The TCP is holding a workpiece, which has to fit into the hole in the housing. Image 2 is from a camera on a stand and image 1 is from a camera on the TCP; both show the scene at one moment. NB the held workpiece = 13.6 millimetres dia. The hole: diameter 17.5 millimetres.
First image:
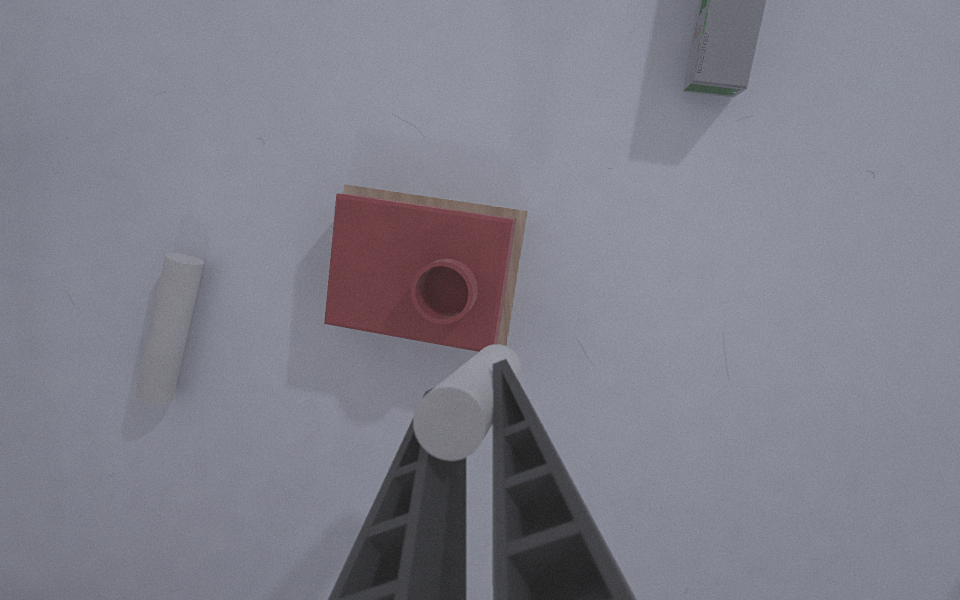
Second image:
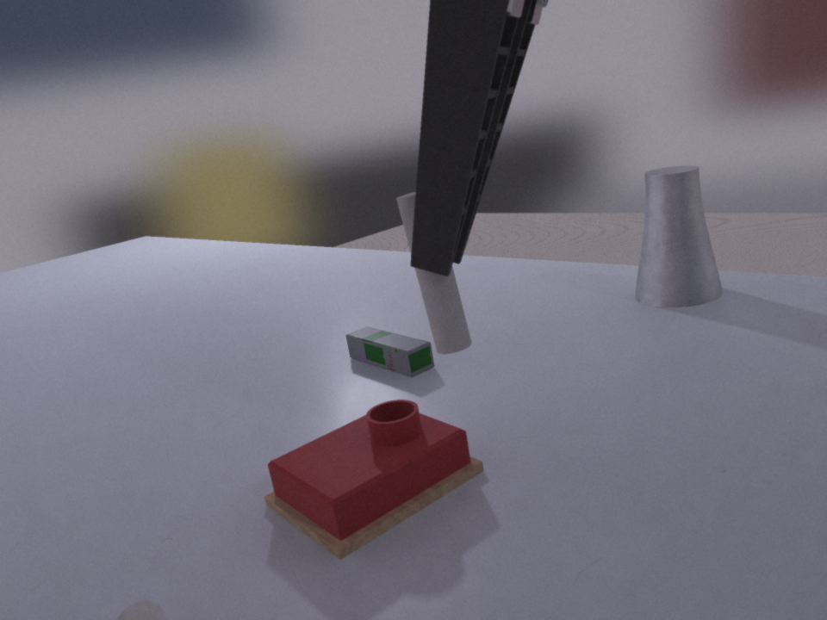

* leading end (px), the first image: (497, 367)
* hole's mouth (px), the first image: (441, 293)
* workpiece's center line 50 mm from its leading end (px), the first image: (460, 411)
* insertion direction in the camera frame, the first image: [0.15, -0.16, 0.98]
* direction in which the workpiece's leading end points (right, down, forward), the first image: [0.18, -0.05, 0.98]
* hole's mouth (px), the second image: (392, 411)
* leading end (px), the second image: (454, 347)
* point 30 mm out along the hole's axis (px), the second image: (378, 338)
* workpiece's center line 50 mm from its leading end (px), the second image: (421, 219)
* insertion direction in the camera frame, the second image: [0.16, 0.95, 0.28]
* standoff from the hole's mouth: 20.9 mm
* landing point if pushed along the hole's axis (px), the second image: (461, 397)
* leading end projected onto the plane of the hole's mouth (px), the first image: (505, 350)

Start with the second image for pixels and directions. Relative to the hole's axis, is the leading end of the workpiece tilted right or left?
right

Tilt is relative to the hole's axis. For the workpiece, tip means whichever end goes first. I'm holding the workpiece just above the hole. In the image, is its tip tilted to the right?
Yes

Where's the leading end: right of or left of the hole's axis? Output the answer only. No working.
right

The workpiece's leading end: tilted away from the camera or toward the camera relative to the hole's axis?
toward

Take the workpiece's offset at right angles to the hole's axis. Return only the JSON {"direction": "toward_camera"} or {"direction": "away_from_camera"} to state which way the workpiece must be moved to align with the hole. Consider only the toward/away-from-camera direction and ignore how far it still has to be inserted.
{"direction": "toward_camera"}

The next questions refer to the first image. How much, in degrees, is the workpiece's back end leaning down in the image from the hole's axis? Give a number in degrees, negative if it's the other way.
-6

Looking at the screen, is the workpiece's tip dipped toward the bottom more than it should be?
Yes
